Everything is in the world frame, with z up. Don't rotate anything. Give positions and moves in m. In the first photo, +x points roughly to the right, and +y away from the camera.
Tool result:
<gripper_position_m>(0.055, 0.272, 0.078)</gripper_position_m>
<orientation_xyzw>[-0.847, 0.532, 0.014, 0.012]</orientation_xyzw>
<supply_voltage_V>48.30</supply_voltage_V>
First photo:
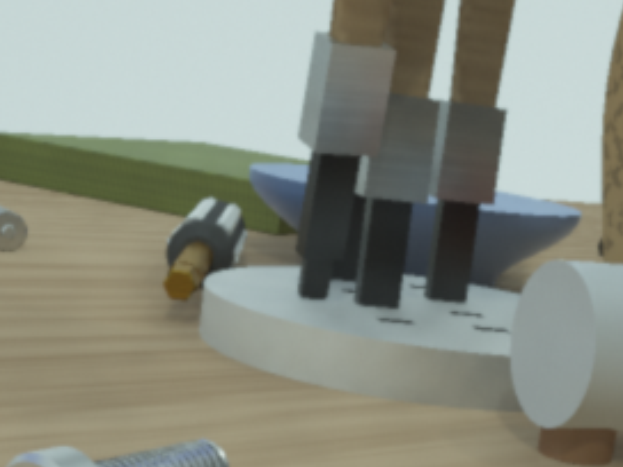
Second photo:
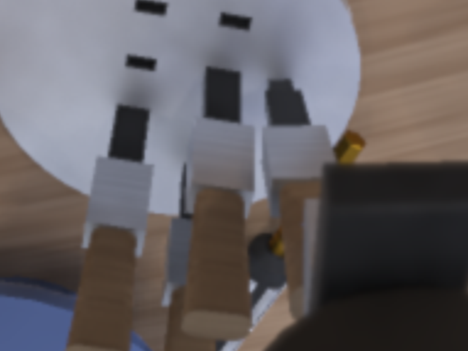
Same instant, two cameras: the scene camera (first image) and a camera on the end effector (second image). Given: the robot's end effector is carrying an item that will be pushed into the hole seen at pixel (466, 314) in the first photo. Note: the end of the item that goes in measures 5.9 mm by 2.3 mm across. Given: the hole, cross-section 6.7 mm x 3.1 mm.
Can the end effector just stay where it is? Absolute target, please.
(0.055, 0.272, 0.078)
